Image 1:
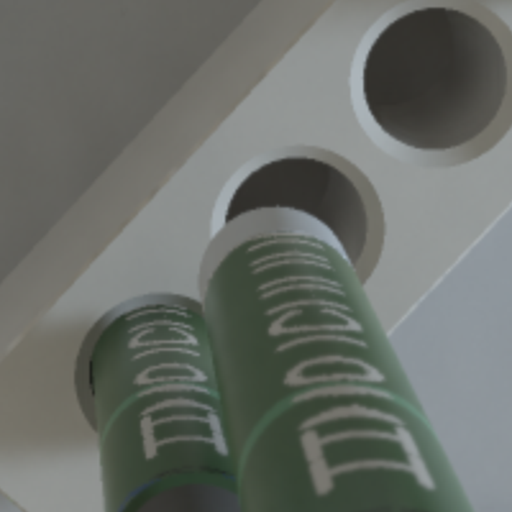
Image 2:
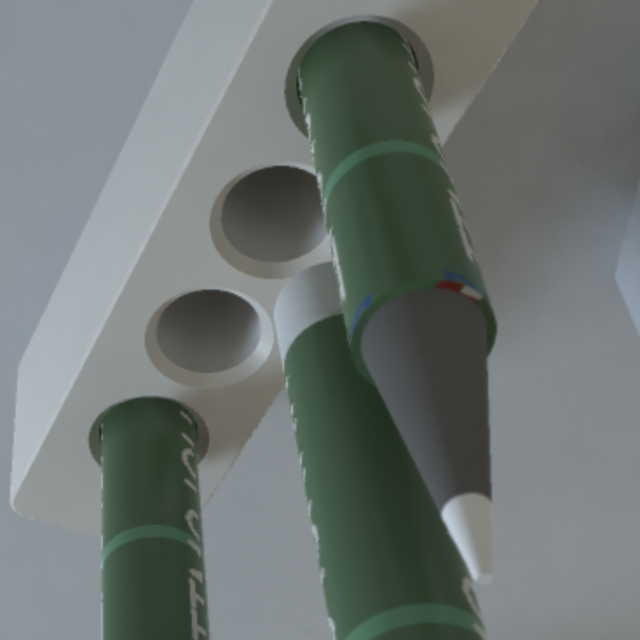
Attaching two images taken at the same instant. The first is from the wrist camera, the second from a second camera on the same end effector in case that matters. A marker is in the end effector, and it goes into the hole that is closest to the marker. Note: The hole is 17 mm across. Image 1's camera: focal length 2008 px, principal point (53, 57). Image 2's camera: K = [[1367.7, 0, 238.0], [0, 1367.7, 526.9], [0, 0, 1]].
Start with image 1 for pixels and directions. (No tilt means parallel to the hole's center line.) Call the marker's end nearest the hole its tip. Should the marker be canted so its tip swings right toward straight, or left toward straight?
Left

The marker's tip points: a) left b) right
b

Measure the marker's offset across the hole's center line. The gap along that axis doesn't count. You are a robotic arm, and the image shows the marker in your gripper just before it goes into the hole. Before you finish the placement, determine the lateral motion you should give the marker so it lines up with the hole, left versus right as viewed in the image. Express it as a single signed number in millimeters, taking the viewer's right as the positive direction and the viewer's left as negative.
+5 mm

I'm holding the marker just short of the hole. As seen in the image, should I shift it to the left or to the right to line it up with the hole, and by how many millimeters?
To the right, 5 mm

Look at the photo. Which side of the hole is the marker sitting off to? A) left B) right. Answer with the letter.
A
